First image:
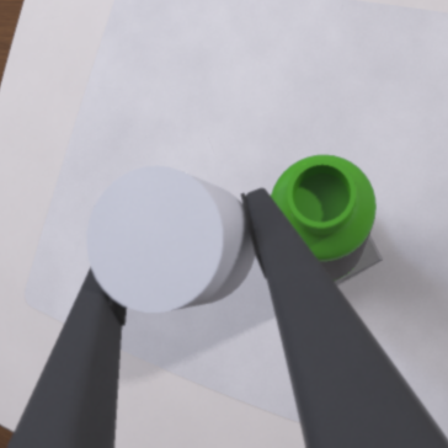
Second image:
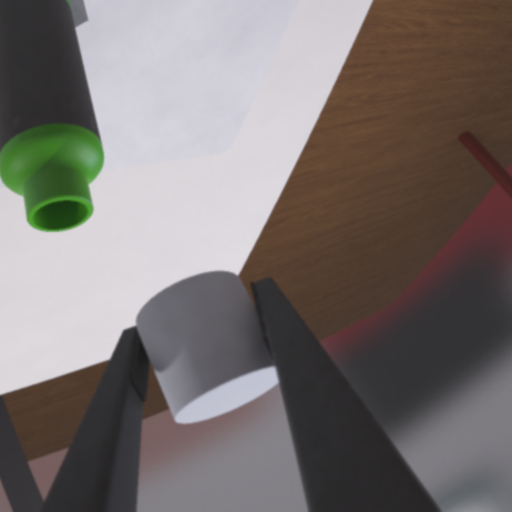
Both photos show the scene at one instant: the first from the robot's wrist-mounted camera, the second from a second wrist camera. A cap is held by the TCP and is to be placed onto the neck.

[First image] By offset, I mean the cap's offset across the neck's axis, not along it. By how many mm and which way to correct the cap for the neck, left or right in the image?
30.7 mm right

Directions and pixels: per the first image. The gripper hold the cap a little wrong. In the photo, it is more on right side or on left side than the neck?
Left side

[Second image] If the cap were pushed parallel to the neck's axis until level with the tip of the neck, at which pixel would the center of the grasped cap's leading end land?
x=145, y=158

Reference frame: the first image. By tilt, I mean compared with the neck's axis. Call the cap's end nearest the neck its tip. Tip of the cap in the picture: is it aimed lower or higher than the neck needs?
higher

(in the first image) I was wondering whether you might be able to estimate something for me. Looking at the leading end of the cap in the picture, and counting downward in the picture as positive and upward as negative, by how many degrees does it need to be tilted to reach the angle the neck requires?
+6°

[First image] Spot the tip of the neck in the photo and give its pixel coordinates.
x=321, y=193

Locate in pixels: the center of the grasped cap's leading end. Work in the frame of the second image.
x=188, y=303

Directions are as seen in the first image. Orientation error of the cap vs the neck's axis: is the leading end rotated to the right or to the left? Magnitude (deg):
right, 7 degrees

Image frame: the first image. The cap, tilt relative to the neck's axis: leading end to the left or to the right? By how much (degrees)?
right, 7 degrees

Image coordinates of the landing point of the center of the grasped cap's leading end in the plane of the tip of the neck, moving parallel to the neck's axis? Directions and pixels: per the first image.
x=228, y=266

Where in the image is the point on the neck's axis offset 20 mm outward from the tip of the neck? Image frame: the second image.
x=70, y=269

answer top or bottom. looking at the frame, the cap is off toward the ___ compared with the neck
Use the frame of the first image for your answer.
bottom

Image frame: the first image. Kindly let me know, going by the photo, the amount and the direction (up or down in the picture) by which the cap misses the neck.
Down, 21.1 mm

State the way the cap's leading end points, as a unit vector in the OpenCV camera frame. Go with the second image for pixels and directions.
[-0.37, -0.74, 0.57]

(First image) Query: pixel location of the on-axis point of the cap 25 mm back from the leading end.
x=156, y=239

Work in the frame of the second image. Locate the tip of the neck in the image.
x=60, y=215

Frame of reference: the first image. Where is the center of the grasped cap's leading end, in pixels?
x=196, y=243

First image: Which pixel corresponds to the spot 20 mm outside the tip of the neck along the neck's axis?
x=320, y=177

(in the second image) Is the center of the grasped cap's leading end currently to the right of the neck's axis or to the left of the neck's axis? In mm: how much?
right, 30.4 mm

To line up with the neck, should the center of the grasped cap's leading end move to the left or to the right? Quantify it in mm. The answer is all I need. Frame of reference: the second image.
left, 30.4 mm
